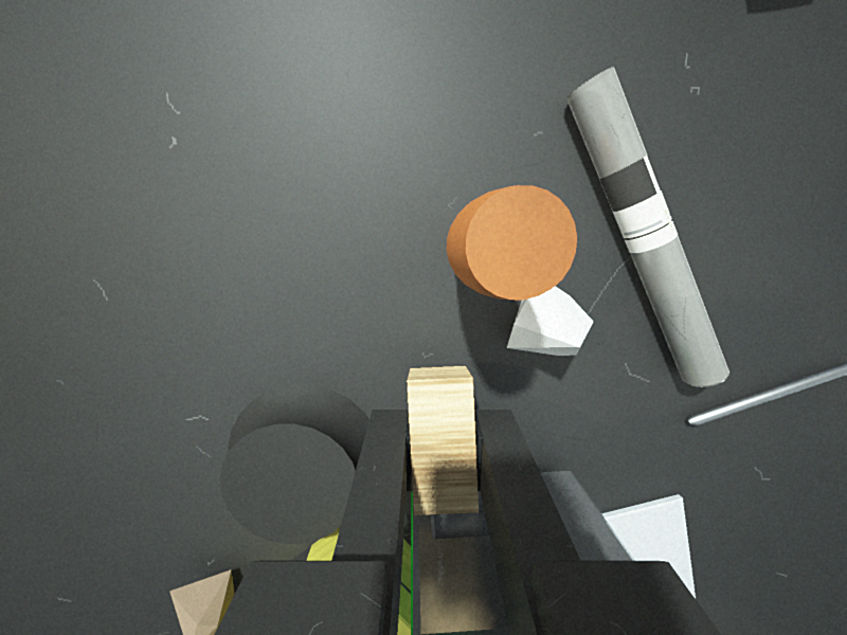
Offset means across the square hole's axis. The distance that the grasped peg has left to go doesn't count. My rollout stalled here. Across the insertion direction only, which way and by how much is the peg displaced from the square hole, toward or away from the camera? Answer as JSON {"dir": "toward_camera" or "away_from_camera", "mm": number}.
{"dir": "toward_camera", "mm": 6}

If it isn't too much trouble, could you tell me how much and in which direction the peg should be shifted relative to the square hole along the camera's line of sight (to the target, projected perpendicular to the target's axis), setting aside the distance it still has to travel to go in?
6 mm away from the camera

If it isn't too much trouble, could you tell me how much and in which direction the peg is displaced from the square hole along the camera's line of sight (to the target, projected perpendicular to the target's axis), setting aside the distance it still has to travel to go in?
6 mm toward the camera

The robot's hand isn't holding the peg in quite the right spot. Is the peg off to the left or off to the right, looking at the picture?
It's off to the left.

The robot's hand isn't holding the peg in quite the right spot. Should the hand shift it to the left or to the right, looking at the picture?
It should shift it to the right.

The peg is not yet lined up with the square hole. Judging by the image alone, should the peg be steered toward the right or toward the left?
Toward the right

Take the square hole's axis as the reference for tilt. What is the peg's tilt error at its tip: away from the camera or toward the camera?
The tip is off by 9° toward the camera.

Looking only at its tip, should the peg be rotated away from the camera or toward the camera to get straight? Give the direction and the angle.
Away from the camera, 9°
